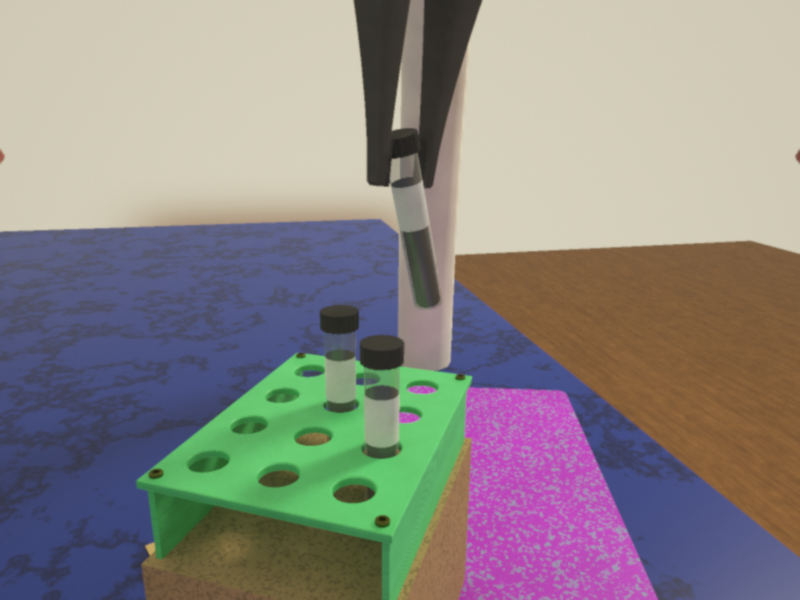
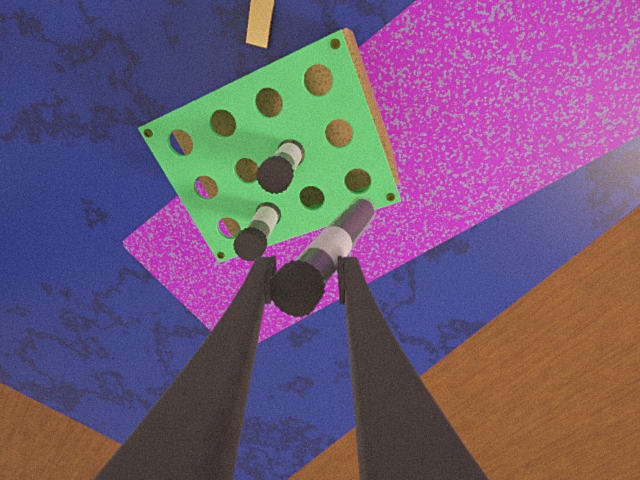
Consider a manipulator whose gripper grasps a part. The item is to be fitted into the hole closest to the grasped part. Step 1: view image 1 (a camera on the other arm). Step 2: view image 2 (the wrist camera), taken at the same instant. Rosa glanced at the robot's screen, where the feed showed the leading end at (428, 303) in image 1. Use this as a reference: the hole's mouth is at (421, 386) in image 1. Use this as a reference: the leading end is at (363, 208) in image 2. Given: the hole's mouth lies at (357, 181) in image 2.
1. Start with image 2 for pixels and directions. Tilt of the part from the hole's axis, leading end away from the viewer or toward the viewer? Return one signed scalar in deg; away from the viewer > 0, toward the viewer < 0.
1

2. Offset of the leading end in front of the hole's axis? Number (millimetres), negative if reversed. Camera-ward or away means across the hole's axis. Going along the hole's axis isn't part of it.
0.2

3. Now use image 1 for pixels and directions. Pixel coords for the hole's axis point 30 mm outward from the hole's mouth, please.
(423, 334)

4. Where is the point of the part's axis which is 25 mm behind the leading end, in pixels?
(420, 261)

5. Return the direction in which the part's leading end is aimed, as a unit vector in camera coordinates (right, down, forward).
[0.18, 0.87, 0.47]

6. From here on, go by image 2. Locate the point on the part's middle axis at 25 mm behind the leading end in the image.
(349, 225)

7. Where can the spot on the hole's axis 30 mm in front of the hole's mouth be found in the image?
(355, 198)

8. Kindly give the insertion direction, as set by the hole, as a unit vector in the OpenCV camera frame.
[0.12, -0.46, 0.88]

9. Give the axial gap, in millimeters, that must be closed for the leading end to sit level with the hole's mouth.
46.2 mm

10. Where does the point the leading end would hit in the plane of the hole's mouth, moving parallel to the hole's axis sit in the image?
(364, 181)

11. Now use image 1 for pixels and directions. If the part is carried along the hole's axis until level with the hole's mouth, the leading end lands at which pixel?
(426, 383)

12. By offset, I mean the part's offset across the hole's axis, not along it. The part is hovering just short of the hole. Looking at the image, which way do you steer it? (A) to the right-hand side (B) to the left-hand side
B

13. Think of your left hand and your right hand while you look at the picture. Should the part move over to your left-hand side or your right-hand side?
It should move over to the left-hand side.

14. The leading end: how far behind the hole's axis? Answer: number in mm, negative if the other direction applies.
3.7

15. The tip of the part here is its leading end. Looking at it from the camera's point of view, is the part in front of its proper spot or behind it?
behind

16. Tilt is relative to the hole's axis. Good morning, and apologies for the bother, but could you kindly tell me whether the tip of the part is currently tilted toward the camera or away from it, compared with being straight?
Away
